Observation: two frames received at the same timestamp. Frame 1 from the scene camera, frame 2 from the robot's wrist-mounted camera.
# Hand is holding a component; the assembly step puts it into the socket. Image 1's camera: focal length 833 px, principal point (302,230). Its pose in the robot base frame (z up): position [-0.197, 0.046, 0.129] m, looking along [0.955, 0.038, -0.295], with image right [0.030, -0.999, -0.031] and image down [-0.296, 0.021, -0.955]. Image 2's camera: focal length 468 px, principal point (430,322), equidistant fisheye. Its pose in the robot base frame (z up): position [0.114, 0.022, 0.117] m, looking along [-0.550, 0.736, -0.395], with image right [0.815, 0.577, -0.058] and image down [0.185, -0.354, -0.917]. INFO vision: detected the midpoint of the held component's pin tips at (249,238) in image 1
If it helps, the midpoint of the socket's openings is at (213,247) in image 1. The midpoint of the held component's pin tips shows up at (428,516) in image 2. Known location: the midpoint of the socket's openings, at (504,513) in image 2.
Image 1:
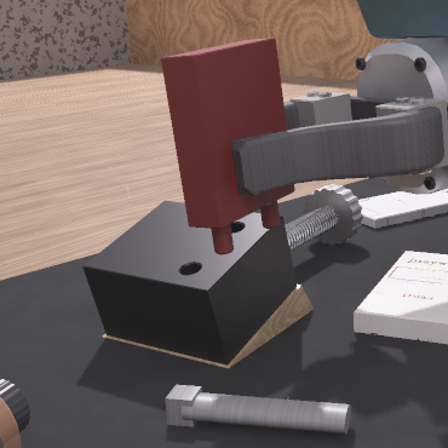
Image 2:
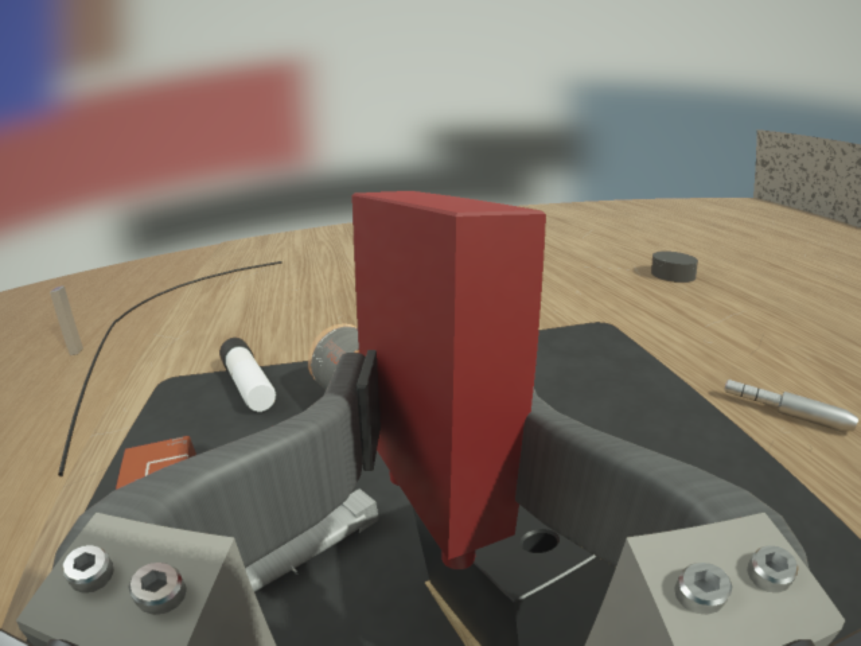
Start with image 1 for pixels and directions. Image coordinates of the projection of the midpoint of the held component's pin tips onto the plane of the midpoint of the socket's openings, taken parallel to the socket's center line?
(252,255)

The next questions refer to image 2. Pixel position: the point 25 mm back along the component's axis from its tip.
(427,416)

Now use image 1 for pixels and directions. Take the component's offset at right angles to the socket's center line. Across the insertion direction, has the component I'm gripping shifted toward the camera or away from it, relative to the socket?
It has shifted toward the camera.

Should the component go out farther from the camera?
Yes

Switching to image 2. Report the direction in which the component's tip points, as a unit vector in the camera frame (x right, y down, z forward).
[0.00, 0.94, 0.33]

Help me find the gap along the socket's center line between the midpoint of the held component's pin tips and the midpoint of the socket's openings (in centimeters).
0.68

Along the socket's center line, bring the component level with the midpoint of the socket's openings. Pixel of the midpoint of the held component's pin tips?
(433,541)

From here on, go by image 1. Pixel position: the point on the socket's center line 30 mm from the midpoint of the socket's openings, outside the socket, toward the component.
(193,171)

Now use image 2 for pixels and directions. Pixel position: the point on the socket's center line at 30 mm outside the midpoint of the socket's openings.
(487,393)

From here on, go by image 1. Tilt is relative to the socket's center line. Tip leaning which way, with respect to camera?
Toward the camera.

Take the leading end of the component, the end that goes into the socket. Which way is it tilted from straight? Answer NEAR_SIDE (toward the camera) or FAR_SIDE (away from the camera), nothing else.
NEAR_SIDE

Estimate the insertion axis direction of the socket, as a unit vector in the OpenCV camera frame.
[0.16, 0.85, 0.50]

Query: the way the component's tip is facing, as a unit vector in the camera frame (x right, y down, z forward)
[0.12, 0.95, 0.28]

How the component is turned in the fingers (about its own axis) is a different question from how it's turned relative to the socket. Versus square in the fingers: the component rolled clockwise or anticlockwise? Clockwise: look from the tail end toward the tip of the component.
anticlockwise
